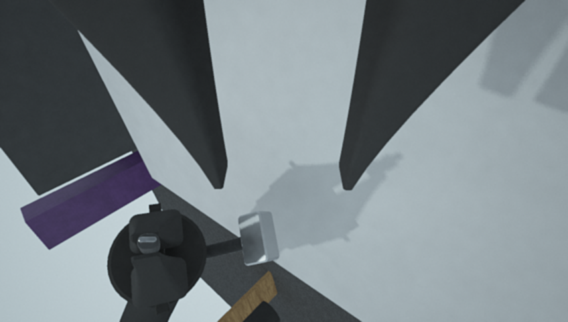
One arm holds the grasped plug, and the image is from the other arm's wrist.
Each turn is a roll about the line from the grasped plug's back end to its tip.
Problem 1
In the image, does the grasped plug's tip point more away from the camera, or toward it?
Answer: toward
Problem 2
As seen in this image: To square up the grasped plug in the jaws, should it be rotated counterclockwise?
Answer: yes
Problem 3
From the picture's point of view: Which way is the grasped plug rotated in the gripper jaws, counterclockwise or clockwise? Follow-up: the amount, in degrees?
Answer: clockwise, 9°
